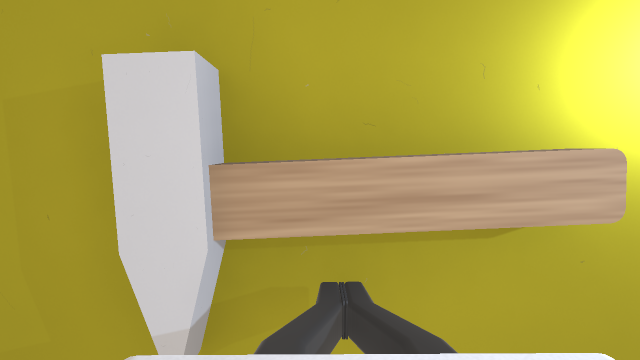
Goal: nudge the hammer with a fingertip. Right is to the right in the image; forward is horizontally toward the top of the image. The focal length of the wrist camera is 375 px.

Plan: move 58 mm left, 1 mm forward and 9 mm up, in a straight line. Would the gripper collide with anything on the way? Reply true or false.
true

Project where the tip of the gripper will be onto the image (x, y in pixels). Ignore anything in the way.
[182, 305]

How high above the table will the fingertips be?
22 mm
